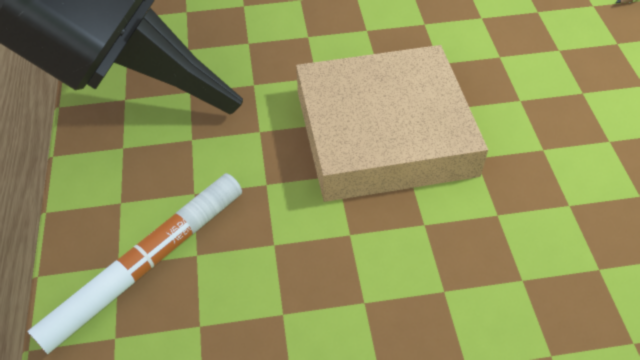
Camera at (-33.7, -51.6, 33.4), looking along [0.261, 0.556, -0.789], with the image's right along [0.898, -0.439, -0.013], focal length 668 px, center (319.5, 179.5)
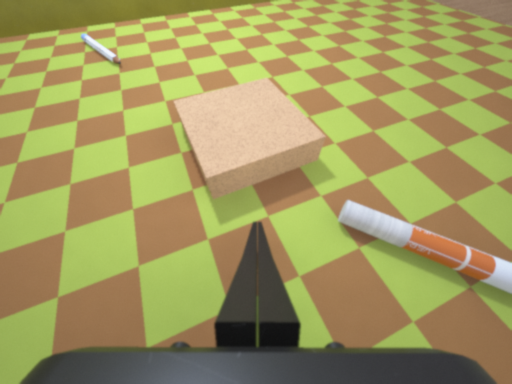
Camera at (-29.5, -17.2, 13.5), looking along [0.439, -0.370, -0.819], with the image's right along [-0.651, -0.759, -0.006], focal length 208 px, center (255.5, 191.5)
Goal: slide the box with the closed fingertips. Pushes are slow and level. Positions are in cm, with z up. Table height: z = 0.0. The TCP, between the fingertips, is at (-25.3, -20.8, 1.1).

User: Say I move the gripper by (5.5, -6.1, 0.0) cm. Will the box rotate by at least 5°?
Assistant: Yes.
